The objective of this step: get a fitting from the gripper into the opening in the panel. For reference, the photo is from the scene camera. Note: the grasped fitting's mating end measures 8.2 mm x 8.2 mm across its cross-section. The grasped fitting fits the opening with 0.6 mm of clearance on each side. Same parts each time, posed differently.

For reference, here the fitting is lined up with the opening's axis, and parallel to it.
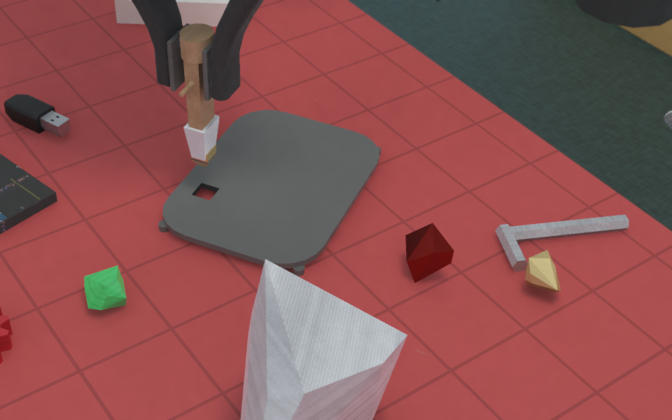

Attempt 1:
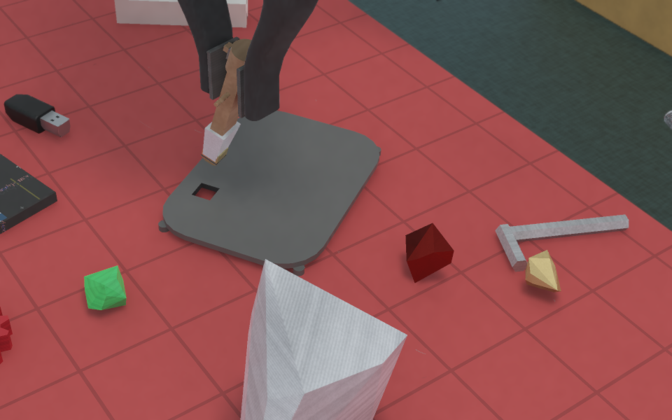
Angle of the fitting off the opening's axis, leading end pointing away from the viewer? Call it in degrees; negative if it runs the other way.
9

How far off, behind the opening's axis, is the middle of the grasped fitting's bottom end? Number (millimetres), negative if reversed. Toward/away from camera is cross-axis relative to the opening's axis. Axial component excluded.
6

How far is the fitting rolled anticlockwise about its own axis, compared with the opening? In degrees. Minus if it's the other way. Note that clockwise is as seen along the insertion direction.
-5

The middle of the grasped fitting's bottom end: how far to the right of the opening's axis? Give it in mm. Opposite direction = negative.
3

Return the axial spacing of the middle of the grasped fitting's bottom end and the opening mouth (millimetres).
13 mm
